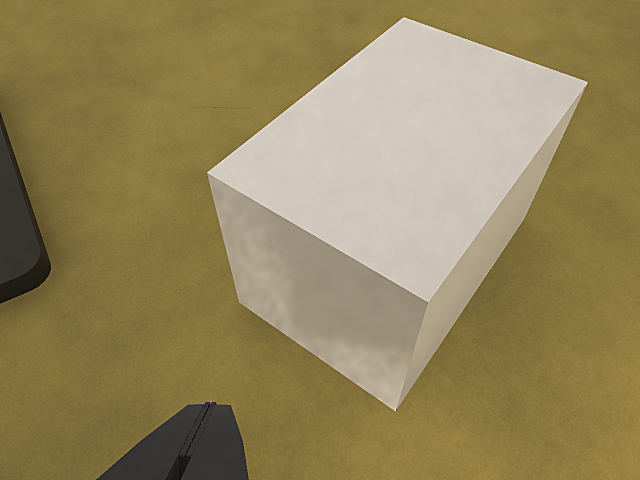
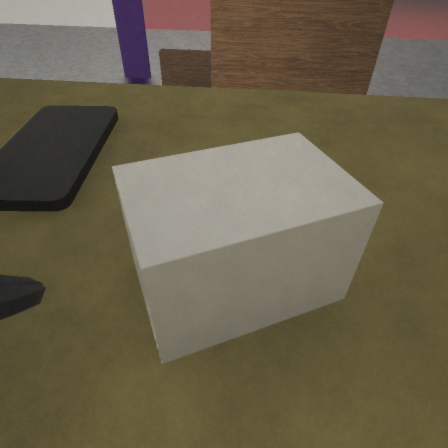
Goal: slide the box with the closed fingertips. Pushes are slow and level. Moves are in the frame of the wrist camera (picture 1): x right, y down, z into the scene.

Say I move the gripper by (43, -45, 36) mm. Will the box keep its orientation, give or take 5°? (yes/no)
yes
